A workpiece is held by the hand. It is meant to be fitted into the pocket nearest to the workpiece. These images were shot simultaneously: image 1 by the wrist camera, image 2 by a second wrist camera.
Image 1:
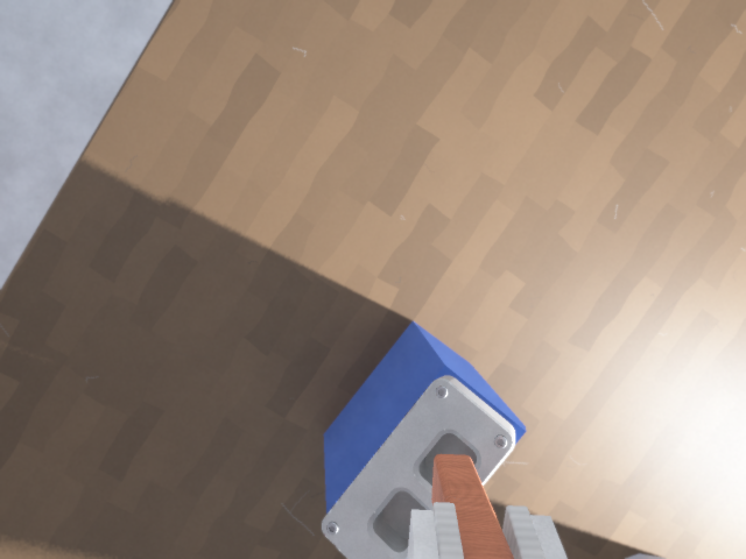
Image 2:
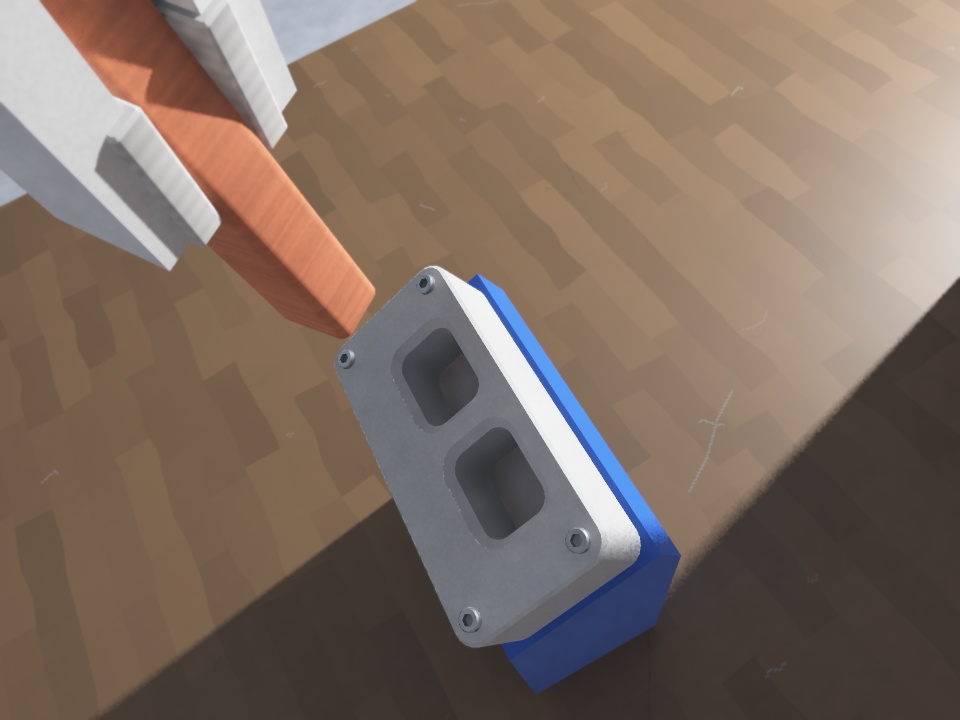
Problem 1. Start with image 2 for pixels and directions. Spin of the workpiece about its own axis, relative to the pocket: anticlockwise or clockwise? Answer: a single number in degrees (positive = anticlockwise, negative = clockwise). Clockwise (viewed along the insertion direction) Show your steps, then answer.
Across its tip, its midline runs from (314, 327) to (344, 279)
Matched to the pocket, that would run from (304, 318) to (354, 287)
So it's rolled about 35° anticlockwise
So: +35
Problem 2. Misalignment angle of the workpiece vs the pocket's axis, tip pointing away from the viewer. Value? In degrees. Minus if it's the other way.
+9
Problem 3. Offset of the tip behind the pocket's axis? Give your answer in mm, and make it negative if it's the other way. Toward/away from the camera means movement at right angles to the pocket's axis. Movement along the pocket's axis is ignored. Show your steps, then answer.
Image 2: tip at (329, 303), pocket at (434, 374)
Image 1: tip at (451, 479), pocket at (446, 464)
Let g be the gap along the axis, d the offset away from image 2's camera, and s the offset downward in image 2
s ≈ -5.6 mm
In image 2 it looks 24.9 mm out along the axis: 0.62 g + 0.78 d + 0.02 s = 24.9
In image 1 it looks 3.3 mm out along the axis: 0.25 g - 0.89 d + 0.37 s = 3.3
Solving: g = 35.4 mm, d = 3.9 mm
So: +3.9
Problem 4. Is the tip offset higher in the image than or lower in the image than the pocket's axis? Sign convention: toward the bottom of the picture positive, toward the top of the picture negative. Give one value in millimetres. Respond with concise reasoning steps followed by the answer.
Tip at (329, 303), pocket at (434, 374)
Gap along the axis ≈ 35.3 mm
Pushed straight in, it lands at (431, 348)
Its miss has a component of 23.2 px toward the top of the picture
Scale that way ≈ 4.15 px/mm
Offset = 23.2 / 4.15 = 5.6 mm
So: -5.6
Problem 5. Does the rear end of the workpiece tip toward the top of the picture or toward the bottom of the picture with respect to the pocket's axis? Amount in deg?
up, 16°
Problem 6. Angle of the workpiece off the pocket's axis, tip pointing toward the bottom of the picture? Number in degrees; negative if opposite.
+16
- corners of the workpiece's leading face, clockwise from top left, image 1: (435, 454), (470, 455), (467, 505), (432, 503)
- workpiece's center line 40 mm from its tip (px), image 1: (473, 549)
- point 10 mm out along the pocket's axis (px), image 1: (443, 470)
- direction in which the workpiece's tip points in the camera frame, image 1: [0.01, -0.08, 1.00]
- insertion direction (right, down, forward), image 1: [0.26, 0.11, 0.96]
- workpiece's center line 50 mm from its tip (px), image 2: (166, 125)
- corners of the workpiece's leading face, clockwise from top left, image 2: (312, 268), (377, 289), (347, 340), (282, 316)
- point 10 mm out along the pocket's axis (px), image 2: (408, 364)
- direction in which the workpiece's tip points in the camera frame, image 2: [0.28, 0.44, 0.86]
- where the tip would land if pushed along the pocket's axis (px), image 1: (461, 457)
